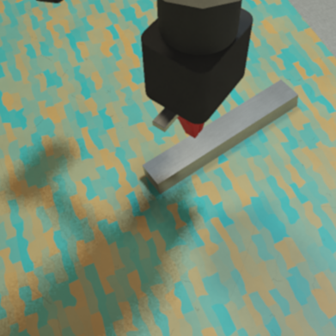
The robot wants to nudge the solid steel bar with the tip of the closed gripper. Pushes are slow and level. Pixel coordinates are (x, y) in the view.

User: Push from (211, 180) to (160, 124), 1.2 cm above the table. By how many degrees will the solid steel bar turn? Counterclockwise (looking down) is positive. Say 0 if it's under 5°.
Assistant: -40
